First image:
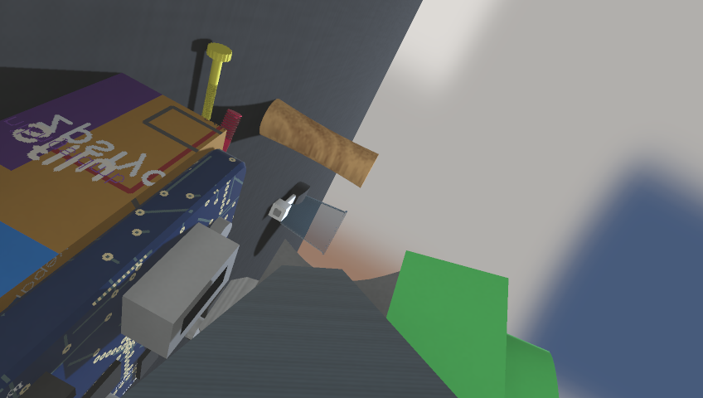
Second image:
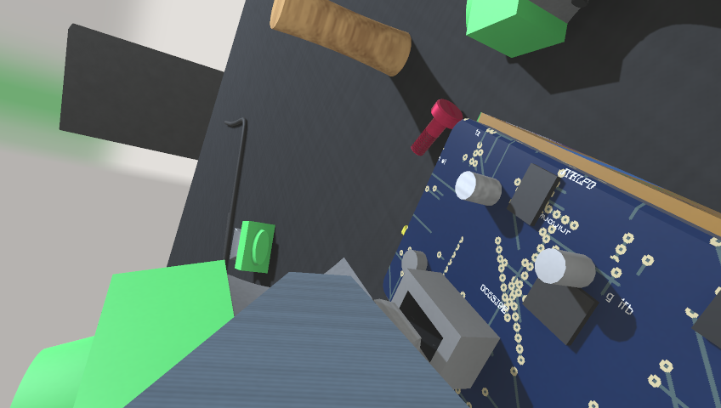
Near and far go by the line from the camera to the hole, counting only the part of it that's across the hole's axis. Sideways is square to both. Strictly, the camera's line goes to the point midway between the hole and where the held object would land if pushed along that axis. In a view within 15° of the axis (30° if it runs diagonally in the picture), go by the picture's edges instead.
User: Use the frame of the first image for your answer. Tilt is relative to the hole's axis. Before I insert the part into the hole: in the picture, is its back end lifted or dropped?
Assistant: Lifted
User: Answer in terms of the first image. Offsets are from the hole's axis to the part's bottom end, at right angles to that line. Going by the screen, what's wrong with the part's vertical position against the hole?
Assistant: It's low
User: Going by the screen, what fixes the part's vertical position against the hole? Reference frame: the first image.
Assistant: Bring it higher
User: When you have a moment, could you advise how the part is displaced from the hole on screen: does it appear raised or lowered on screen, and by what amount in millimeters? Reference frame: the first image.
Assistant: Lowered, 1 mm
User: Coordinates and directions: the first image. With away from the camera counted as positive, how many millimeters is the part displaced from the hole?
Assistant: -1 mm
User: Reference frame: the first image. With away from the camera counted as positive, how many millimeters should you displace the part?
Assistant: 1 mm
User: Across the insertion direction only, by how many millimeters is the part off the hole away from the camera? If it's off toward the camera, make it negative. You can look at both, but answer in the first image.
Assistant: -1 mm
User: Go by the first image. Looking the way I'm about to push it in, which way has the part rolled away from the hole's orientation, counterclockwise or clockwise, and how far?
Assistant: Counterclockwise, 5°.
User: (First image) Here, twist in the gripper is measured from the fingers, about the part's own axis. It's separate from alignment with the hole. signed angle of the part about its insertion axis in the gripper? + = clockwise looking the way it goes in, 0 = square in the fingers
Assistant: -10°
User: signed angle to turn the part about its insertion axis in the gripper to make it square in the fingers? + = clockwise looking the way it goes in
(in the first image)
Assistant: +10°
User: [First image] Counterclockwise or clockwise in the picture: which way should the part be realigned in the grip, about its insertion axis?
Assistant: clockwise
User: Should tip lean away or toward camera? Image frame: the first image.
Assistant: toward
